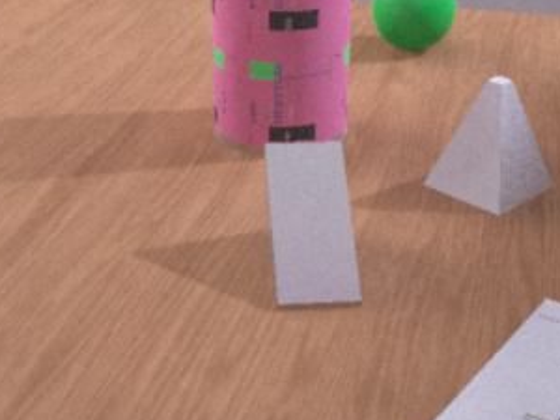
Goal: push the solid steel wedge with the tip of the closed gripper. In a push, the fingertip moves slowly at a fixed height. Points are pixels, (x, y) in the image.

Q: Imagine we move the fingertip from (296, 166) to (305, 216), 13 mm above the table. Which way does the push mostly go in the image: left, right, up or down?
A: down

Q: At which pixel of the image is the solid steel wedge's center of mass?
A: (307, 224)

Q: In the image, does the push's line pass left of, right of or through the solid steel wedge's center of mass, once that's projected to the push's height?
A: Through it

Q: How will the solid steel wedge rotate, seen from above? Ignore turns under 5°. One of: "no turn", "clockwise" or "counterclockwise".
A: no turn
